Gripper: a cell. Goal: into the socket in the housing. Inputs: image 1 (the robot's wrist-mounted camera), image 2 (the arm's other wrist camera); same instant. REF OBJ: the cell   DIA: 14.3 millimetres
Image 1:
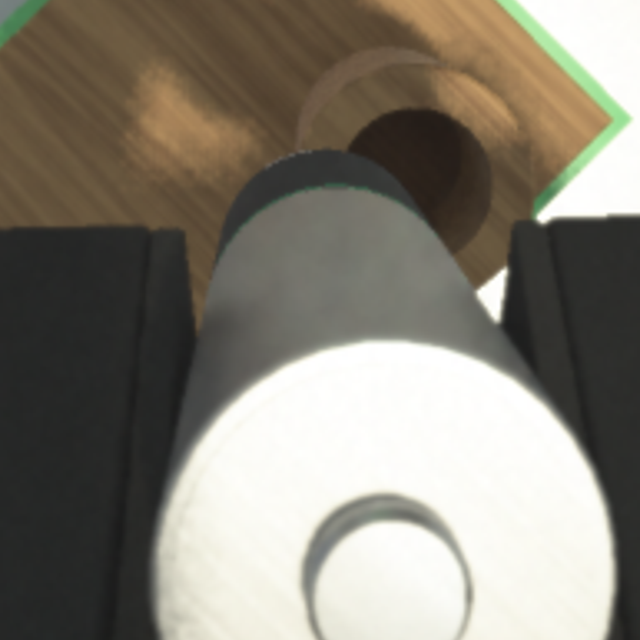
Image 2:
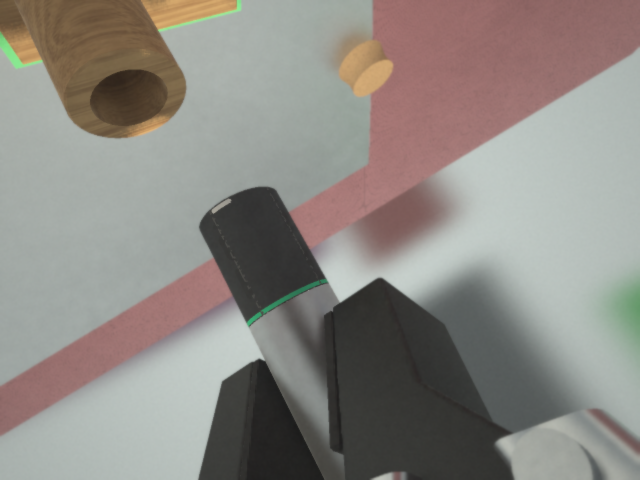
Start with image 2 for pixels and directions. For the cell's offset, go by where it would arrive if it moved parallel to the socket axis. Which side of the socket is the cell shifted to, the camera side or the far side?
The camera side, 5.5 mm.
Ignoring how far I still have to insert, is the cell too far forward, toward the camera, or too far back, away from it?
It's too far forward.
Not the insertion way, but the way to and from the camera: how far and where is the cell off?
5.5 mm too close to the camera
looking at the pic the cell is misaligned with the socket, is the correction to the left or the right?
to the left
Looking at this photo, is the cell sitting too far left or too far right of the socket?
It's sitting too far right.
